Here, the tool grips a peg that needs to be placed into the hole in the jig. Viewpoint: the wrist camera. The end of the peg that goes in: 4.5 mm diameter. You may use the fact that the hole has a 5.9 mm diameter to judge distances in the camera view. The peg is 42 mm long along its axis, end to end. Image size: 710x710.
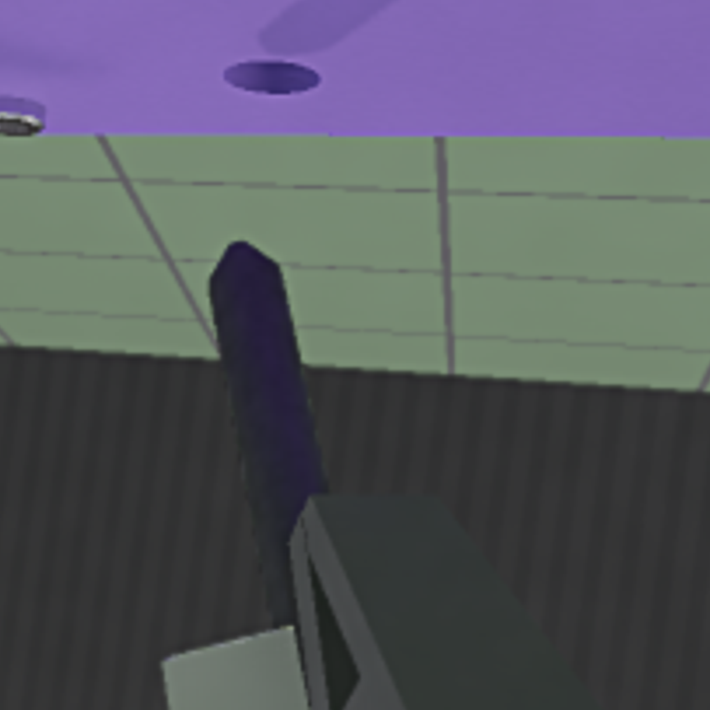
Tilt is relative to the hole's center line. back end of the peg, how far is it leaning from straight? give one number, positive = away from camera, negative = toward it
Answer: -30°
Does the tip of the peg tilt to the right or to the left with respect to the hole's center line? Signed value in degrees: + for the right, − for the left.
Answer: -14
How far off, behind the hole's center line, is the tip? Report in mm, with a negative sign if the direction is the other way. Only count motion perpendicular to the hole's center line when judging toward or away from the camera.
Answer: -0.2
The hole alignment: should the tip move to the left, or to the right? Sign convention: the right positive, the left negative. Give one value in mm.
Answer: 0.6
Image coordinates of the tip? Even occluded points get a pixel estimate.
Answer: (238, 249)
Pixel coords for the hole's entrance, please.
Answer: (271, 77)
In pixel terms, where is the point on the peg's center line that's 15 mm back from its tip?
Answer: (277, 438)
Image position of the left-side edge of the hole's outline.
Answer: (222, 74)
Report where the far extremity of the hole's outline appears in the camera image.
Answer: (269, 93)
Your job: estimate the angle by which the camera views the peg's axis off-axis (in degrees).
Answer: 47
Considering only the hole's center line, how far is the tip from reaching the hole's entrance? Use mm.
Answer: 10.8 mm
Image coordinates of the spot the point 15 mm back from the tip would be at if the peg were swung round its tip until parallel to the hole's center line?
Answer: (204, 490)
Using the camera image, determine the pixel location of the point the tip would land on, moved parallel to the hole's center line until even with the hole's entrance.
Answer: (262, 76)
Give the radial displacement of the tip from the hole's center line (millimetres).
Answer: 0.6
